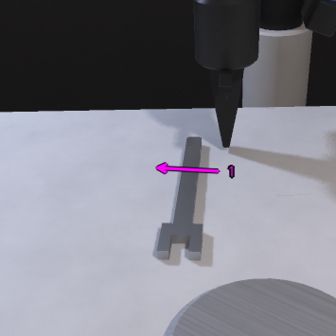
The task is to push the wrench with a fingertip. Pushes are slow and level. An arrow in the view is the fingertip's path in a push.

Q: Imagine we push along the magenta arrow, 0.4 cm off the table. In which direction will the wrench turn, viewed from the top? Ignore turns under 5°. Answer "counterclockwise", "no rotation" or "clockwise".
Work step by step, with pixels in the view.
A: The push goes from (217, 171) to (158, 167).
In the view, it goes mostly left.
The center of mass is at (187, 194).
The push's line passes above the center of mass.
Pushing left, above the center of mass, turns it counterclockwise.
Answer: counterclockwise
